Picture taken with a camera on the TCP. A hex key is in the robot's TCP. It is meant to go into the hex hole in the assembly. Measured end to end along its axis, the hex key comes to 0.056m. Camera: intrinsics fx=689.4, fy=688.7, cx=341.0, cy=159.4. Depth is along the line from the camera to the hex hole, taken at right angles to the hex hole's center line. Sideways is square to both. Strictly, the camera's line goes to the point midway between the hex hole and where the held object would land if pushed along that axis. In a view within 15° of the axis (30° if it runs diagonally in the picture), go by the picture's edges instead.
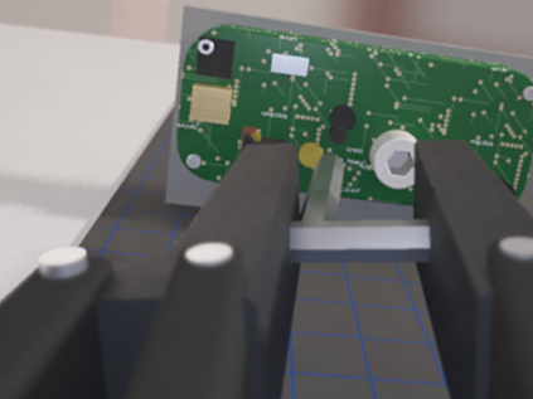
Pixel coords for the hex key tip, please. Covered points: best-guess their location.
(329, 166)

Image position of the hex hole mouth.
(400, 163)

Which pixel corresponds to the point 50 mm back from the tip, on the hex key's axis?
(313, 236)

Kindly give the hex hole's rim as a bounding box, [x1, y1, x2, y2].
[386, 151, 414, 176]

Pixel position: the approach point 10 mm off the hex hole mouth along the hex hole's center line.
(407, 175)

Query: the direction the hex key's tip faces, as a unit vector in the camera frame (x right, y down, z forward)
[0.04, -0.22, 0.97]

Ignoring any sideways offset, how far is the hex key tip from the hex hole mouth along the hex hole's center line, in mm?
18.1 mm

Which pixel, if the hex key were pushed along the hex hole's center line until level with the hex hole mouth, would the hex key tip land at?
(325, 146)

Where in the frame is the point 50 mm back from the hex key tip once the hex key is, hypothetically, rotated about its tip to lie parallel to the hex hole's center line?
(350, 251)

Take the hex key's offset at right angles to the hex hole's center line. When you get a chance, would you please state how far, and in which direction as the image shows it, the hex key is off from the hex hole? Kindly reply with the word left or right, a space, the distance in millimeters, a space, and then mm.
left 16.4 mm

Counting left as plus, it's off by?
16.4 mm

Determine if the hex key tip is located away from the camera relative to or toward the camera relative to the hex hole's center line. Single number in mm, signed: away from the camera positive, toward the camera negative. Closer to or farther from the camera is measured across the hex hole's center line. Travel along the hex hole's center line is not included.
-12.5

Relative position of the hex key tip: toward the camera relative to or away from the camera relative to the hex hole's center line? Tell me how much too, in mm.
toward, 12.5 mm

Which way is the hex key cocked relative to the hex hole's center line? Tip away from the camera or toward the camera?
away

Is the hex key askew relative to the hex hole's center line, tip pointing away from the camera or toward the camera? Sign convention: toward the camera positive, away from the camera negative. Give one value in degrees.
-6

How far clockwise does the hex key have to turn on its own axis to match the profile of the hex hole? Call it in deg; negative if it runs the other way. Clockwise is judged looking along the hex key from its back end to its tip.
10
